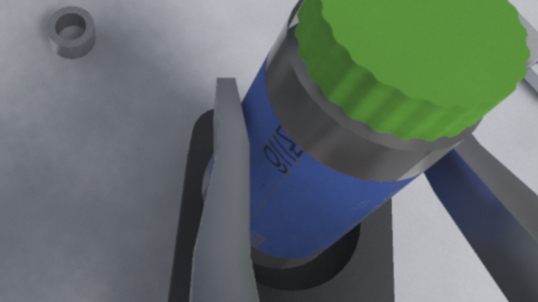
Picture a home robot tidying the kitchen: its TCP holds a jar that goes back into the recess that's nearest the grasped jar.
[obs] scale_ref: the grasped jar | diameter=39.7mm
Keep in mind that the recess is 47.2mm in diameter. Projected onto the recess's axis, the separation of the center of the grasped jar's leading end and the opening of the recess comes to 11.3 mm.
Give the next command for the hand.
Swing the jar's back end 8° left and 6° down in the image, pivoting on its lower end. Move the jar 6.7 mm right. Then push it straight in.
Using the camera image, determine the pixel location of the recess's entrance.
(282, 208)
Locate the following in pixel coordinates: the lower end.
(267, 199)
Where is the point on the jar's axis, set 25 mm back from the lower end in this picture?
(296, 165)
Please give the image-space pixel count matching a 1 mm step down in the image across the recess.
3.3
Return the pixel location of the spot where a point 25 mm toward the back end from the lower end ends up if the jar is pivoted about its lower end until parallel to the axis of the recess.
(284, 175)
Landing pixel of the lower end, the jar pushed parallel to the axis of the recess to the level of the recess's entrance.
(261, 209)
